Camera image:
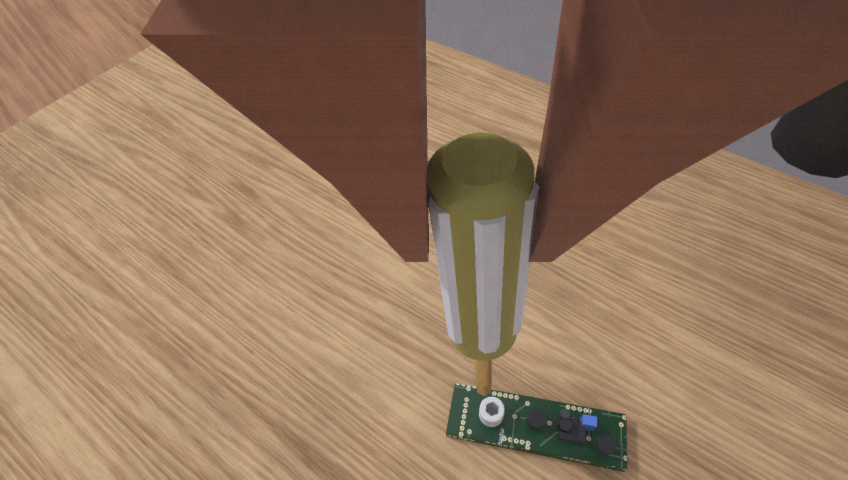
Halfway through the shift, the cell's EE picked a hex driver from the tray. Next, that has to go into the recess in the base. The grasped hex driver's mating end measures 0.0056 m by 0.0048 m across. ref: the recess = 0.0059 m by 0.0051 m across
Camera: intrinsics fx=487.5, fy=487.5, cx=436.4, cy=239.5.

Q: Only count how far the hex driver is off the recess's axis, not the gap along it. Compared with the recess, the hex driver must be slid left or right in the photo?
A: Right

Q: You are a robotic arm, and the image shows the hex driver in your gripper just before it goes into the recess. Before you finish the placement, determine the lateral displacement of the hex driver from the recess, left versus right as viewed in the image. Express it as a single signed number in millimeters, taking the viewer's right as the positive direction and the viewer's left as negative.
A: -4 mm

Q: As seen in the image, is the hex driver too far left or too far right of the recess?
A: Too far left

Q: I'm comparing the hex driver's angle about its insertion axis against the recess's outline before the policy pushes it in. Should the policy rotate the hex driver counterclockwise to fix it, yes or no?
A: No.

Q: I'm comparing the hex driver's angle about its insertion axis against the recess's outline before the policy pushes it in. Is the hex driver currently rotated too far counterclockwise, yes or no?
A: Yes.

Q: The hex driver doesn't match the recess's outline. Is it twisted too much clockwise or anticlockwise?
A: anticlockwise

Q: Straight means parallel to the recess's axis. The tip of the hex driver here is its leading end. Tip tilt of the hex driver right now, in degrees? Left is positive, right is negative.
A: -3°

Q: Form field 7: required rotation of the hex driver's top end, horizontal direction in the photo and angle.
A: Right, 3°

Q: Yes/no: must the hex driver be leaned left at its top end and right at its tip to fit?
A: no

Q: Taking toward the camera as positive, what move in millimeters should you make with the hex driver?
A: -3 mm
